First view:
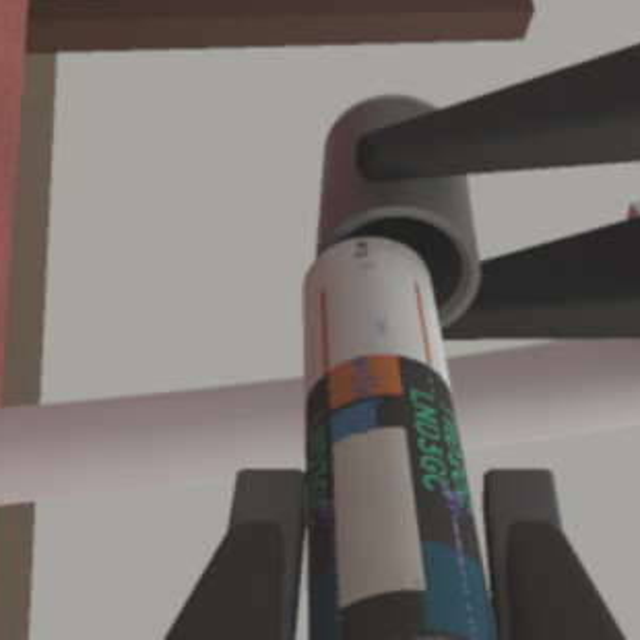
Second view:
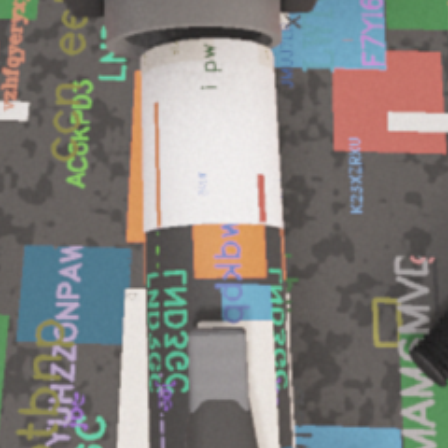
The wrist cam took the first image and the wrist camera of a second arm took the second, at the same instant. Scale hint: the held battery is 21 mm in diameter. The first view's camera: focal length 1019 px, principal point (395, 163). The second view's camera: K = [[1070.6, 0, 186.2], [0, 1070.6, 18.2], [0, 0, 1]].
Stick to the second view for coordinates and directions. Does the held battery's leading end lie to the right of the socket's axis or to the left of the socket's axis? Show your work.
Tip at (206, 55), socket at (193, 44)
Gap along the axis ≈ 0.8 mm
Pushed straight in, it lands at (206, 50)
Its miss has a component of 12.7 px to the right
Scale that way ≈ 6.36 px/mm
Offset = 12.7 / 6.36 = 2.0 mm
Final answer: Right
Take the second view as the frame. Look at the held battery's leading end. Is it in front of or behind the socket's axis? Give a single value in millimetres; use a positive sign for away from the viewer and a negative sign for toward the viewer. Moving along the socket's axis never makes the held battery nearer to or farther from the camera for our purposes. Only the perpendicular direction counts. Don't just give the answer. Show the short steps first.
The second view: tip at (206, 55), socket at (193, 44)
The first view: tip at (366, 287), socket at (397, 275)
Let g be the gap along the axis, d the offset away from the second view's camera, and s the offset to the right in the second view
s ≈ 2.0 mm
In the second view it looks 1.8 mm out along the axis: 0.98 g + 0.21 d = 1.8
In the first view it looks -5.1 mm across the axis (right is positive): -1.0 d - 0.06 s = -5.1
Solving: g = 0.8 mm, d = 5.0 mm
Final answer: 5.0
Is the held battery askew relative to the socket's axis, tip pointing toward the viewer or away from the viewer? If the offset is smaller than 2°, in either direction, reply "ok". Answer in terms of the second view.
Away
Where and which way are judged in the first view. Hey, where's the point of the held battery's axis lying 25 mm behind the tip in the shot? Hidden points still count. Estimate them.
(377, 396)
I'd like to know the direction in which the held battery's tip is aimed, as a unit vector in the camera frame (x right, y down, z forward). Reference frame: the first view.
[-0.09, -0.52, 0.85]
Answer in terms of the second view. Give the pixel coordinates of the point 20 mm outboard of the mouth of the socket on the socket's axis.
(198, 174)
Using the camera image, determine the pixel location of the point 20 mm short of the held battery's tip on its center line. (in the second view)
(211, 180)
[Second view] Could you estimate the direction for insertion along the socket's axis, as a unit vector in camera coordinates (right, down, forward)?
[-0.03, -0.97, 0.24]
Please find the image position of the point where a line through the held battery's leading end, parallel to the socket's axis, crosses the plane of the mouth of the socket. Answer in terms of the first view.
(366, 284)
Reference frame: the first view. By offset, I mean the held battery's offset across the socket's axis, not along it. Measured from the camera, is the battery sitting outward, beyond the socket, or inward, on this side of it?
Outward
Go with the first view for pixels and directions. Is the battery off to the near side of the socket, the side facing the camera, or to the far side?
far
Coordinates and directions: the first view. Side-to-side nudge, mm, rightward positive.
5.1 mm
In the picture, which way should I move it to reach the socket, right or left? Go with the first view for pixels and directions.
right
